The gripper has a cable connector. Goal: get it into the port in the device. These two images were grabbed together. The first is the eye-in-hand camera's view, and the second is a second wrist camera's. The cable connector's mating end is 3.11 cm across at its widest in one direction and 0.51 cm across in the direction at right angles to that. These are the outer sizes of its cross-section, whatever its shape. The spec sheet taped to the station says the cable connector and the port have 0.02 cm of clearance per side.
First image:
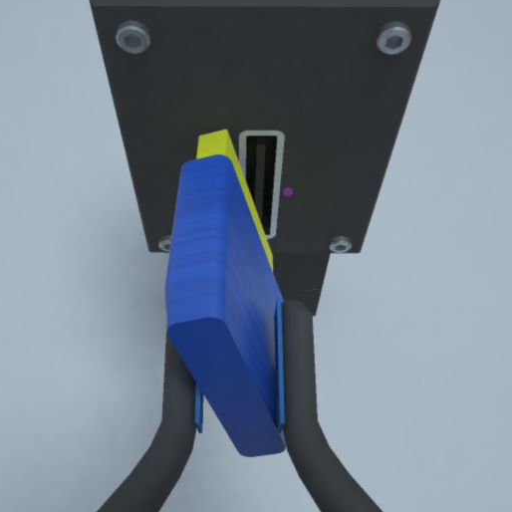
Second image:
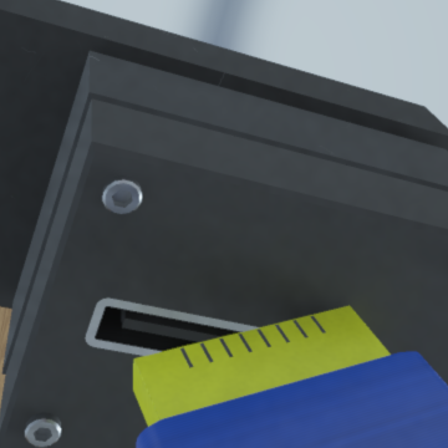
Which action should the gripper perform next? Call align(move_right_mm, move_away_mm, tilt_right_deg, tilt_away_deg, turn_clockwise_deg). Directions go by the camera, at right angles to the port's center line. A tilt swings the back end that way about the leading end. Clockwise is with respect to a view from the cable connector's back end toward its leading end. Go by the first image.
align(3.9, 3.0, 0, 15, 17)

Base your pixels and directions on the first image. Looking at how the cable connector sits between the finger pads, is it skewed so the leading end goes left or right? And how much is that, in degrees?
1° right

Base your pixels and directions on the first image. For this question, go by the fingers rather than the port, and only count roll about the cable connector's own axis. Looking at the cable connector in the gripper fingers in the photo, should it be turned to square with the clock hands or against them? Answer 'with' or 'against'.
with

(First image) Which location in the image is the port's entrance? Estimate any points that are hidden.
(259, 190)

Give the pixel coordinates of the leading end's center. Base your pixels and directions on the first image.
(238, 200)

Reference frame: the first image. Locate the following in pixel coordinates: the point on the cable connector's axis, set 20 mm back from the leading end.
(236, 276)

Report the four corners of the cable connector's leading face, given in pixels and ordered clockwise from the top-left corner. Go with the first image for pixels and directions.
(198, 135), (226, 128), (272, 255), (248, 260)

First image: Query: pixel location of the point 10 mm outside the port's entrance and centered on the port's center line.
(260, 233)

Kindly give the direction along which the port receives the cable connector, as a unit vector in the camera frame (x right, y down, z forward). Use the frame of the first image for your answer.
[0.00, -0.87, 0.50]

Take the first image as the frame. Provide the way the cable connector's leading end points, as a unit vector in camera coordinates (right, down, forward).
[0.02, -0.71, 0.70]

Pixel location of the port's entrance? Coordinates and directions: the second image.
(210, 343)

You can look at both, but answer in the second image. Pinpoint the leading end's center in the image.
(246, 344)

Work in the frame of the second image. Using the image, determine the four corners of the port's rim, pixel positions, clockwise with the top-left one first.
(105, 305), (320, 346), (307, 377), (93, 338)

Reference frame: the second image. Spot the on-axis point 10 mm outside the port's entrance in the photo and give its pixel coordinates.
(221, 394)

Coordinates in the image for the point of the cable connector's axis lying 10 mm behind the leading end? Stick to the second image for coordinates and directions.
(280, 399)

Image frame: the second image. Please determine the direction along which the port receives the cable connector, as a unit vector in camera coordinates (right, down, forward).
[-0.16, -0.35, 0.93]

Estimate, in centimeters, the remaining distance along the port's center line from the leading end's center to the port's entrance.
0.45 cm

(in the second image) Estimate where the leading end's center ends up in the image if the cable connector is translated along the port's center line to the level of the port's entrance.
(240, 323)

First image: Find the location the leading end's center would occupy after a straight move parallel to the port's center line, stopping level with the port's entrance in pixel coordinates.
(238, 181)

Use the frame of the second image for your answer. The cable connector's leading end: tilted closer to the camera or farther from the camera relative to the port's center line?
closer

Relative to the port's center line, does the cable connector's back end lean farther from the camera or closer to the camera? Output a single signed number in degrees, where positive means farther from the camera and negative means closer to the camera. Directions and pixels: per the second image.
7

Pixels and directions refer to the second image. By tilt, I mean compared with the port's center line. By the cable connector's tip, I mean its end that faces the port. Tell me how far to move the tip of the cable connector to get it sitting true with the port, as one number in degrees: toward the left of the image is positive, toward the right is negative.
-13°
